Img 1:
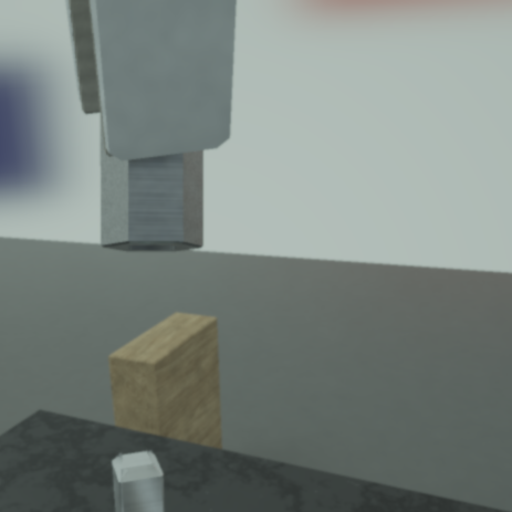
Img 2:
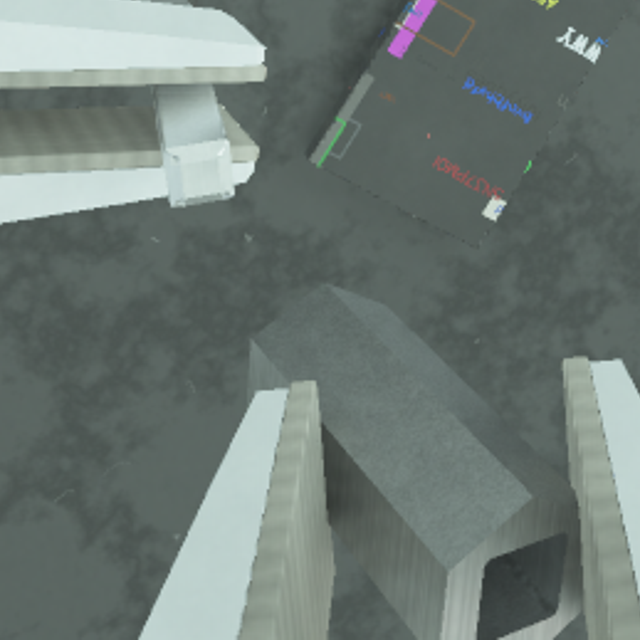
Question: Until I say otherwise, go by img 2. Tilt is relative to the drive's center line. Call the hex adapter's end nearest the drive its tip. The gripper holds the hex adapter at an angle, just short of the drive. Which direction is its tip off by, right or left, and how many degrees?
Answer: Left, 16.1 degrees
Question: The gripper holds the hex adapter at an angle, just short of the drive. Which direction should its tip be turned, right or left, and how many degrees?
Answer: Right, 16.1 degrees
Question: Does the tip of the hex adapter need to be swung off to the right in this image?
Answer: Yes.
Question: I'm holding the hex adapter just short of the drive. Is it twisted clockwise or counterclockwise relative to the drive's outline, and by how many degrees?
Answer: Clockwise, 8.0 degrees.
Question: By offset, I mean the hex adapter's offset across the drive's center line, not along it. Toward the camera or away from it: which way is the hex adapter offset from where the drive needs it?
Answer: Away
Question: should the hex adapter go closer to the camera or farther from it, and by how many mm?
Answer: closer to the camera, 6 mm
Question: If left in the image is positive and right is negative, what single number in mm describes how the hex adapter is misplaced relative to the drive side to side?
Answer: -6 mm
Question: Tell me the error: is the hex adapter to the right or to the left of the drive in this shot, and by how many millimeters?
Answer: To the right, 6 millimeters
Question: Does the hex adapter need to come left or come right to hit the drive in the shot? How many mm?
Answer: Left, 6 mm
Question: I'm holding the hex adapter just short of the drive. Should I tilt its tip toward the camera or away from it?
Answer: Away from the camera.
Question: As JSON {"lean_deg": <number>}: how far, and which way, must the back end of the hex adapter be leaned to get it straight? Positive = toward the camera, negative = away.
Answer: {"lean_deg": 8.4}
